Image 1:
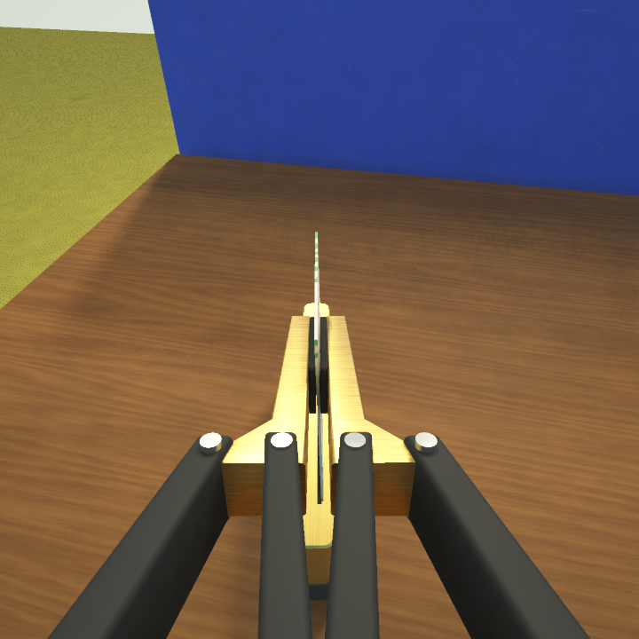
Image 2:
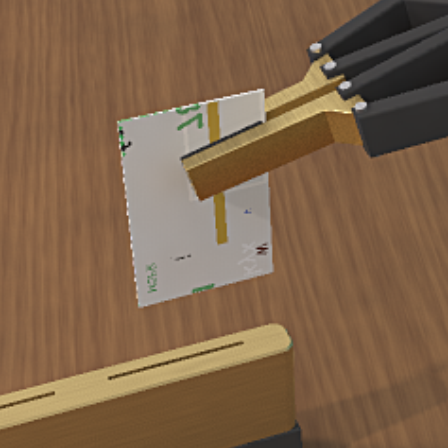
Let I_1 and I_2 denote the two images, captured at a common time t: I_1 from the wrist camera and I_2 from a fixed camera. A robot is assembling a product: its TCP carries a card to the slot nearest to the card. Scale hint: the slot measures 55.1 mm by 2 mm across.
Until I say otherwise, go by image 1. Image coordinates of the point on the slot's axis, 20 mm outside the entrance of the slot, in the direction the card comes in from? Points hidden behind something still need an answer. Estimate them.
(319, 426)

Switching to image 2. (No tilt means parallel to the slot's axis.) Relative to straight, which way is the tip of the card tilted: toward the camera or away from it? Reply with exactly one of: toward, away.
away

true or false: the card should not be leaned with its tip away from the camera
true

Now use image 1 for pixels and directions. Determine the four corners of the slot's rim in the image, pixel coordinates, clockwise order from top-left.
(317, 405), (321, 405), (321, 503), (317, 503)

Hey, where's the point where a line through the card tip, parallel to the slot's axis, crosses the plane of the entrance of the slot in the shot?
(321, 476)

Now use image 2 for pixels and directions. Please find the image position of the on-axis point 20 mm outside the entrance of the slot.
(173, 320)

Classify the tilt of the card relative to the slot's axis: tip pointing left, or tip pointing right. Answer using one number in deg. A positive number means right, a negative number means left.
0

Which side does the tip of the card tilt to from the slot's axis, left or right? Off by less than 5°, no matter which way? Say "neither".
neither

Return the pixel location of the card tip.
(206, 289)

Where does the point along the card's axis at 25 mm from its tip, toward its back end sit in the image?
(202, 238)

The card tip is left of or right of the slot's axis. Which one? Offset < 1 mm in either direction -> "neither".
Right

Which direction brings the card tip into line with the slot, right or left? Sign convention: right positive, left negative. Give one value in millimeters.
-14

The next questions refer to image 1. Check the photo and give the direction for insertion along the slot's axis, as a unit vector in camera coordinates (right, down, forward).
[0.00, 0.74, 0.67]

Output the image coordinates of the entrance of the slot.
(319, 449)

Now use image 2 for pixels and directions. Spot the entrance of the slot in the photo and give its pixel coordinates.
(176, 360)

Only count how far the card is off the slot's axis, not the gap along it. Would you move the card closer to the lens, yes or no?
Yes

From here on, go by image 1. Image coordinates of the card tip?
(322, 440)

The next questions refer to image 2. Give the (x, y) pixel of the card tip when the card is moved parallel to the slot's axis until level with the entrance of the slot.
(211, 349)

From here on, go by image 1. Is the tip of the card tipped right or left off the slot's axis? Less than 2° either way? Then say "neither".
neither

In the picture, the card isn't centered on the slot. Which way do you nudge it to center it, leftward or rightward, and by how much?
Leftward, 1 mm

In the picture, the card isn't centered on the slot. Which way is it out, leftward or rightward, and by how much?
Rightward, 1 mm
